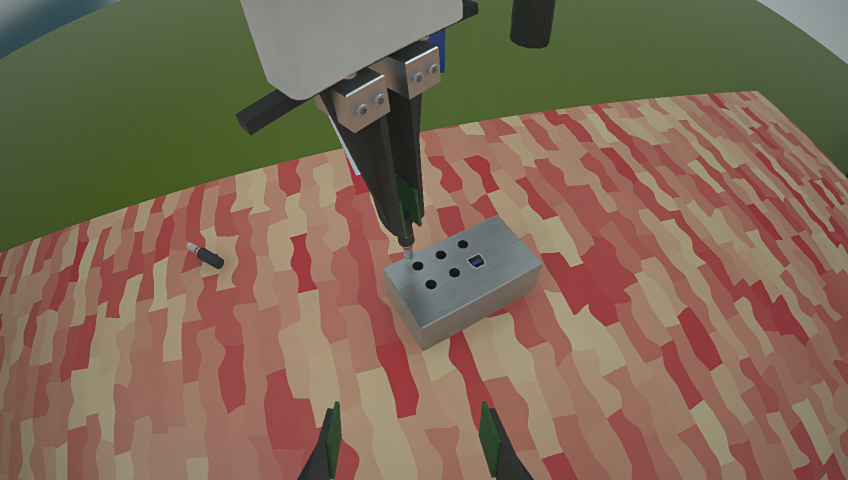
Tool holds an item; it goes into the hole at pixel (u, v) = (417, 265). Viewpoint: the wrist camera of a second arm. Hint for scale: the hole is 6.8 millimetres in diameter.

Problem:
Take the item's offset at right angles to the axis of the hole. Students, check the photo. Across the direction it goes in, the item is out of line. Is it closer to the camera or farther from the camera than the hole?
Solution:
Farther
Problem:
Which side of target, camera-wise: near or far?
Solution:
Far.
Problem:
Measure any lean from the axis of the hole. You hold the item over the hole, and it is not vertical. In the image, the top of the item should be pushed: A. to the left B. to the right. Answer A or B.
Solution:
B
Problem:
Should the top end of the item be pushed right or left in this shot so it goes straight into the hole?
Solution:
Right.
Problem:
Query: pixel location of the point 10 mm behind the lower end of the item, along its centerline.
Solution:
(407, 246)
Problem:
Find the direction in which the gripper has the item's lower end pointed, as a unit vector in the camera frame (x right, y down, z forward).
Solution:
[0.07, 0.58, 0.81]
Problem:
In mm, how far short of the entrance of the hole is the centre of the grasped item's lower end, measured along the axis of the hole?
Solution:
5.7 mm
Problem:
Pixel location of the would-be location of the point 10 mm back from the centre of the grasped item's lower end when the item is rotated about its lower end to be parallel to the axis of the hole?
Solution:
(408, 245)
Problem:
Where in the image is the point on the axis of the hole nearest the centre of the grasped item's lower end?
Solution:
(417, 260)
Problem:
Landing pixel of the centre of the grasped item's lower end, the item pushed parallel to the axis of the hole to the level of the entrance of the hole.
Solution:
(409, 261)
